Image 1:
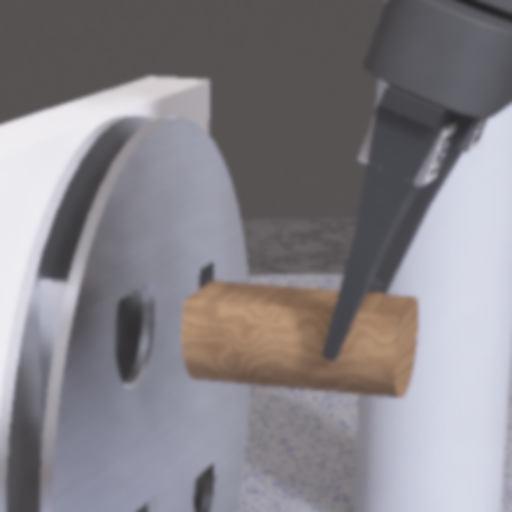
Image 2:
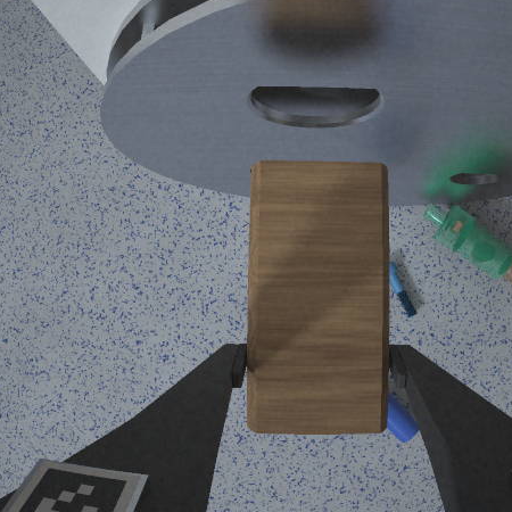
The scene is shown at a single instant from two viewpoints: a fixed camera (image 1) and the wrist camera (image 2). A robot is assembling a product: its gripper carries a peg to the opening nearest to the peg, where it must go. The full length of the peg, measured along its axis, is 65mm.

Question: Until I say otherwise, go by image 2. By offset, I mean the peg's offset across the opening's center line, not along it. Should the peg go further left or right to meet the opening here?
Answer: left
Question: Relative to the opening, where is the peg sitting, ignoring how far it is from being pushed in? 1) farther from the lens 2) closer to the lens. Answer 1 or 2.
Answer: 2
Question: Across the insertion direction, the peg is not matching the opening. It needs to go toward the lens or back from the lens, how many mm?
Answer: Back from the lens, 2.8 mm.
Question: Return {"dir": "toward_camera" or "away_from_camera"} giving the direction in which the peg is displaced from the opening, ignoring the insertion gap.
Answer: {"dir": "toward_camera"}
